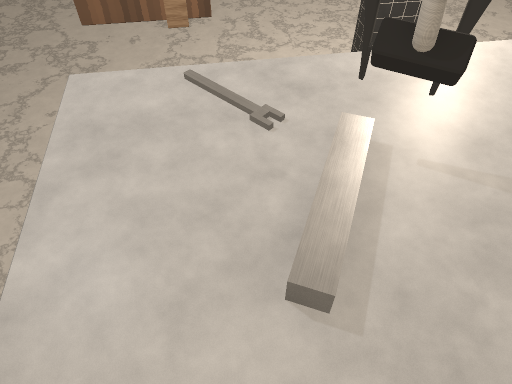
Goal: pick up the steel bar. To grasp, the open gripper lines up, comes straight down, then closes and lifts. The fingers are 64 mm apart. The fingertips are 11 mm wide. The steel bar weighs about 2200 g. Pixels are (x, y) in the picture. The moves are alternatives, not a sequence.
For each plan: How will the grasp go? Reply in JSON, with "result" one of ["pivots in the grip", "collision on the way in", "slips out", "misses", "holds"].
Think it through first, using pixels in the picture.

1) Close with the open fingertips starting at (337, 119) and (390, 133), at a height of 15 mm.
Way in: clear.
The fingers overlap it by 17 mm from their tips.
They meet a corner or a slope.
That's too steep for friction to hold.
Answer: {"result": "slips out"}

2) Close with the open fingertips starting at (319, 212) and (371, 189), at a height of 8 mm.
Way in: a finger hits the steel bar at (325, 200).
Answer: {"result": "collision on the way in"}
